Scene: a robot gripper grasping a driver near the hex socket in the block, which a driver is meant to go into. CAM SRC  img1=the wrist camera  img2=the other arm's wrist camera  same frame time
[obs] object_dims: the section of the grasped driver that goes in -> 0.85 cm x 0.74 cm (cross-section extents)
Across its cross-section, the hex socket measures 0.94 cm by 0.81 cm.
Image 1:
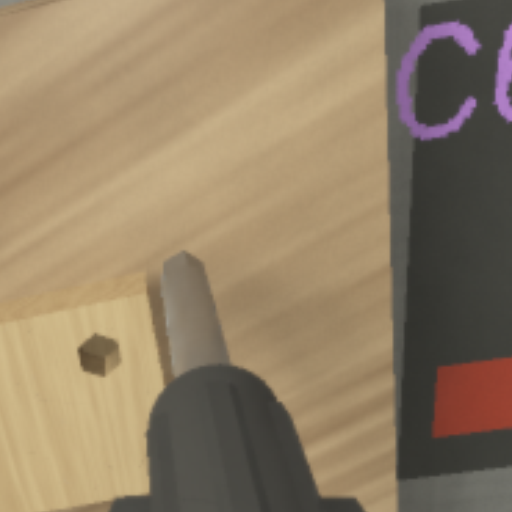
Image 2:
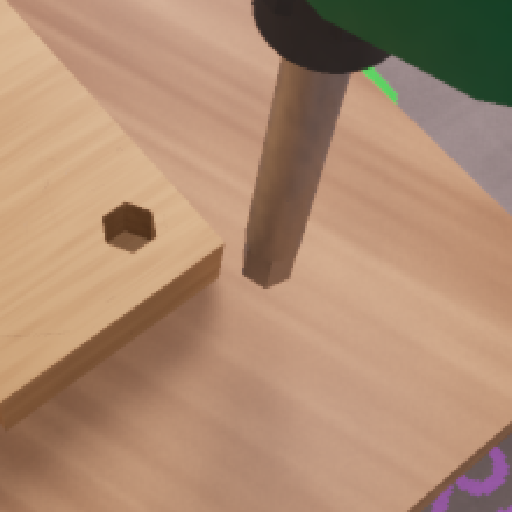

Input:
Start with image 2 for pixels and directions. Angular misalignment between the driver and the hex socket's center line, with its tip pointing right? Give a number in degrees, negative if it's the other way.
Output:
0
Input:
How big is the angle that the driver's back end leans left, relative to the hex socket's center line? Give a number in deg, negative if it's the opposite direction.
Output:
0
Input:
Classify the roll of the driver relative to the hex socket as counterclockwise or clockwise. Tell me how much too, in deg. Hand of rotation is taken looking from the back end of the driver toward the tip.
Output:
clockwise, 13 deg
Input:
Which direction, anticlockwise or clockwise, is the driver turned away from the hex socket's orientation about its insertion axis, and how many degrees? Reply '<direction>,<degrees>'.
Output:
clockwise,13
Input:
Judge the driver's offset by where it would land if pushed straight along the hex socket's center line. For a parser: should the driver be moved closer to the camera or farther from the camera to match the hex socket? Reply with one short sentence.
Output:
It should be moved farther from the camera.
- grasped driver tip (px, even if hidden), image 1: (182, 272)
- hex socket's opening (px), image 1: (99, 355)
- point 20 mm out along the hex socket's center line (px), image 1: (98, 398)
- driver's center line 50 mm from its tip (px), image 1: (204, 381)
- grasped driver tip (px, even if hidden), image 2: (265, 266)
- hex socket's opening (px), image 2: (129, 227)
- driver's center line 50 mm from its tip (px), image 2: (311, 84)
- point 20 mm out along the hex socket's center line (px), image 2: (130, 162)
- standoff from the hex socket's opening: 0.2 mm
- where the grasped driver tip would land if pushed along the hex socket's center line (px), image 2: (265, 266)
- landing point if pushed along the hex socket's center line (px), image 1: (182, 272)
